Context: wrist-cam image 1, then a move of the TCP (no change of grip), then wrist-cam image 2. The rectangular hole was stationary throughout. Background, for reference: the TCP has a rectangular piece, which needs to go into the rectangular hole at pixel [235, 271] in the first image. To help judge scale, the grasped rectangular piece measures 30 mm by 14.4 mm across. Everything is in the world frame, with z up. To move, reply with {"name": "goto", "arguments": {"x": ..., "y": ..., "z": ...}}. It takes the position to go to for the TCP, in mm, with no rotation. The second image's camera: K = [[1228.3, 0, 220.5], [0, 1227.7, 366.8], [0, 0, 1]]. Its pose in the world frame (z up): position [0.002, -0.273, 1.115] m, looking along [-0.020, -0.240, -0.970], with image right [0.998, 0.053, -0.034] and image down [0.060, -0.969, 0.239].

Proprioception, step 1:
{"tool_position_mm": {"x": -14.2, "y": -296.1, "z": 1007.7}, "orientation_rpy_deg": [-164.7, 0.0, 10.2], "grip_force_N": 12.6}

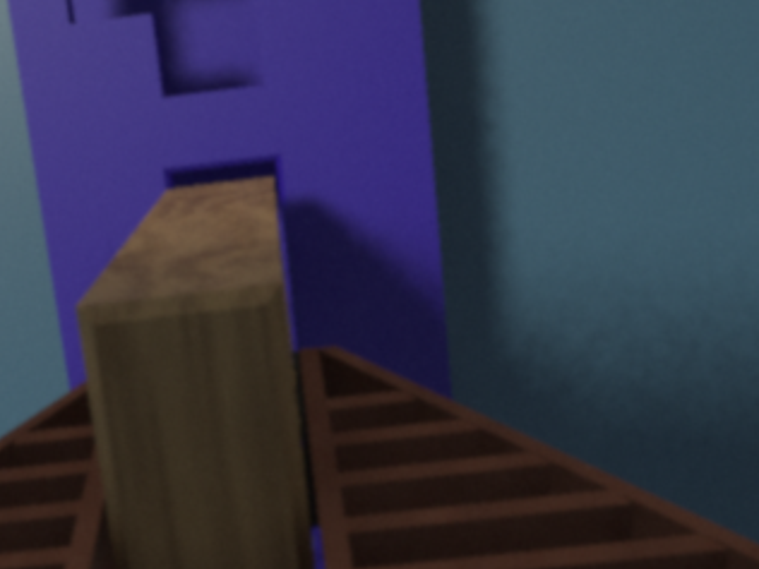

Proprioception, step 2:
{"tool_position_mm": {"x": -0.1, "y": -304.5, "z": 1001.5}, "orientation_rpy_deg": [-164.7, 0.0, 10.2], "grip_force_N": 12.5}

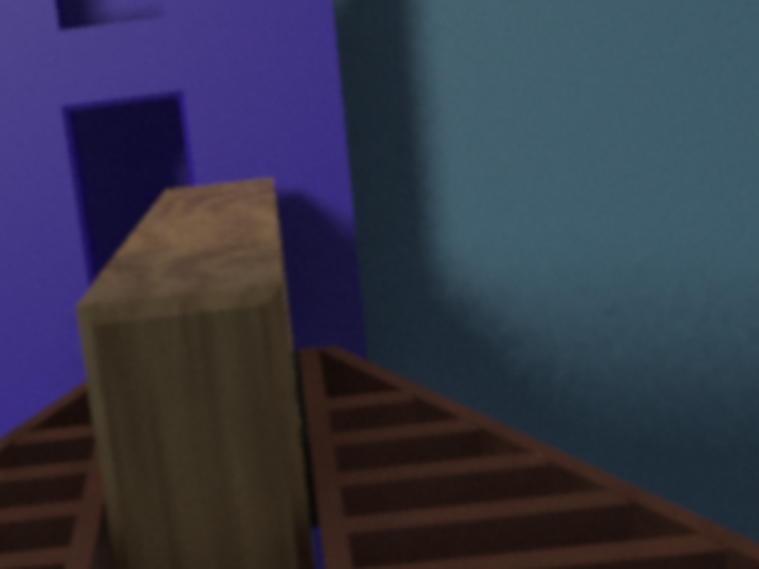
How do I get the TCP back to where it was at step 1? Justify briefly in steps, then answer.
Now at {"x": -0.1, "y": -304.5, "z": 1001.5}
Move by {"x": -14.1, "y": 8.4, "z": 6.2}
x: -0.1 - 14.1 = -14.2
y: -304.5 + 8.4 = -296.1
z: 1001.5 + 6.2 = 1007.7
=> {"name": "goto", "arguments": {"x": -14.2, "y": -296.1, "z": 1007.7}}
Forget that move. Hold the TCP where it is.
{"name": "goto", "arguments": {"x": -0.1, "y": -304.5, "z": 1001.5}}
